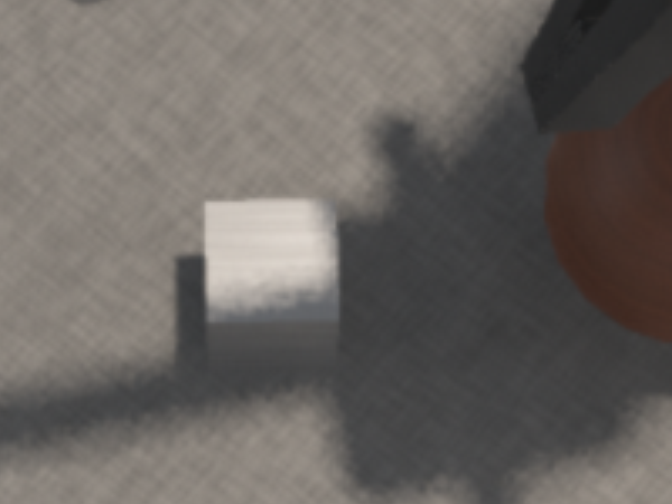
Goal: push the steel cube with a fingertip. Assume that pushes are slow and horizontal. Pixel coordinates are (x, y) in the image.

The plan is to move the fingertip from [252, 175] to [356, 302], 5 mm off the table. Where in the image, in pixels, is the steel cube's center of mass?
[271, 285]

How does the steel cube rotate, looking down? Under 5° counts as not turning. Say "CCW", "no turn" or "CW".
CW
